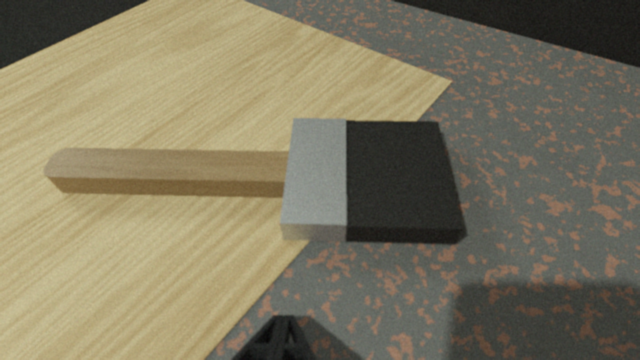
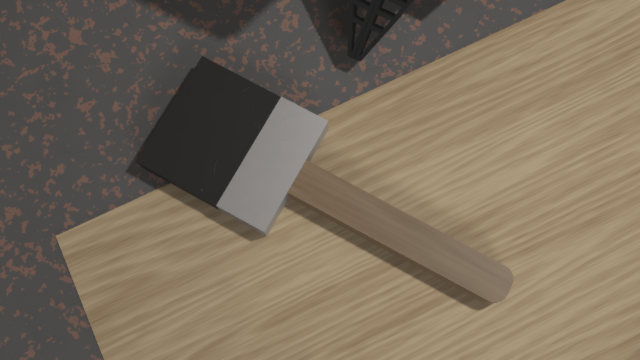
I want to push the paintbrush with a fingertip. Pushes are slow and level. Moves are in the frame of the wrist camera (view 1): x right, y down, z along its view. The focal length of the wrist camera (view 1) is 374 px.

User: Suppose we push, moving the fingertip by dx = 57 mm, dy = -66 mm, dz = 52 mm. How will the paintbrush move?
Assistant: It slides, and turns counterclockwise by about 25° (seen from above).
